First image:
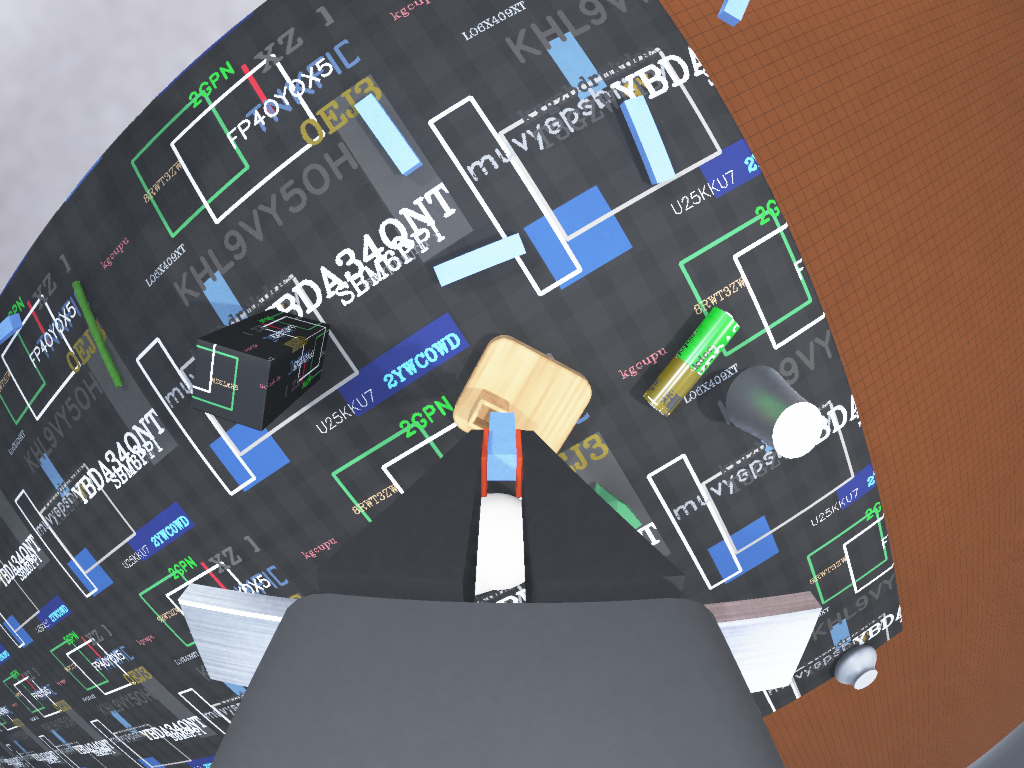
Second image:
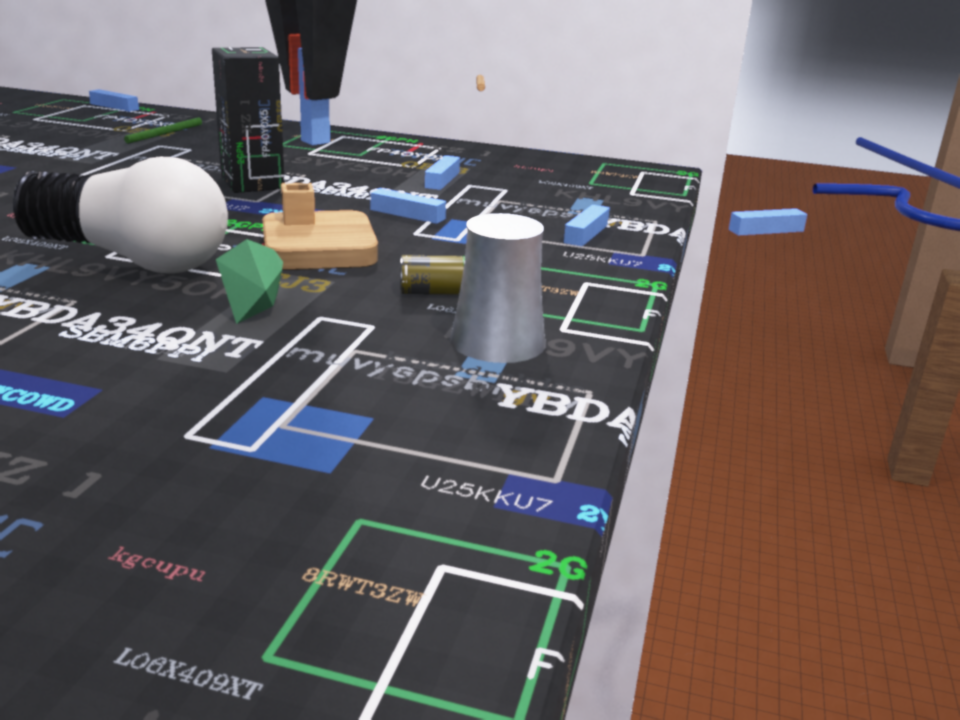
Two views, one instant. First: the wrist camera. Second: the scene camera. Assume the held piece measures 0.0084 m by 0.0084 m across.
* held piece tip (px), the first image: (502, 423)
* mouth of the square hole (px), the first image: (488, 419)
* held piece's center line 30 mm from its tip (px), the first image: (501, 459)
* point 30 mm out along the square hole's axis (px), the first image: (485, 451)
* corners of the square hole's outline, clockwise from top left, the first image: (483, 405), (503, 415), (493, 434), (472, 424)
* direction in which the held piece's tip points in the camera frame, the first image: [-0.01, -0.29, 0.96]
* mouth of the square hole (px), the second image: (297, 187)
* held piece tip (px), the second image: (315, 141)
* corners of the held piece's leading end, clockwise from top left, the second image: (301, 140), (319, 138), (330, 142), (312, 144)
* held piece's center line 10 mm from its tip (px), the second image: (315, 116)
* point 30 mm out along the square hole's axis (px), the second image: (294, 113)
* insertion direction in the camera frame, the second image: [-0.05, 0.89, 0.44]
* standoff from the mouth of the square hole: 19.3 mm
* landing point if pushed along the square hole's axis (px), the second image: (317, 188)
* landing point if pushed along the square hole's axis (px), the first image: (502, 405)

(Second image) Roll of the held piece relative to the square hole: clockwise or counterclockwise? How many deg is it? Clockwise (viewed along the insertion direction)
counterclockwise, 27.5 degrees

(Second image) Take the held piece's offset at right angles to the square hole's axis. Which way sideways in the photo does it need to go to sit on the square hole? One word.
left
